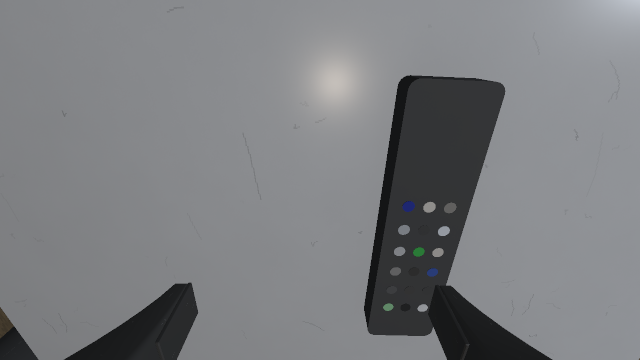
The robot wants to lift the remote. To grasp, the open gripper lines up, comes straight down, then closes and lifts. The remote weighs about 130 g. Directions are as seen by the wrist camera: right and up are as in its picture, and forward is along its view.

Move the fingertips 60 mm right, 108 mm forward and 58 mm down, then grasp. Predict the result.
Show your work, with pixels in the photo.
Open fingertips: [338, 314] and [453, 315]
Their height above the table: 8 mm
Way in: clear.
The fingers overlap it by 10 mm from their tips.
Width at the pads: 46 mm
Once gripped, the pads press on it head-on.
Weight: about 130 g
Center of mass: [417, 226], 80 mm horizontally from the middle of where it's gripped
The pads can hold that.
Answer: It's held firmly, and lifts cleanly.

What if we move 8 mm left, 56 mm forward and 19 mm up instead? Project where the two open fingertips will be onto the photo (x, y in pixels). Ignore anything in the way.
[225, 222] and [378, 224]

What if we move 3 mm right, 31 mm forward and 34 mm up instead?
[230, 199] and [412, 201]

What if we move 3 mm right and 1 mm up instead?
[202, 295] and [438, 297]

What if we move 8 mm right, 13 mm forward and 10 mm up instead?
[227, 260] and [437, 263]
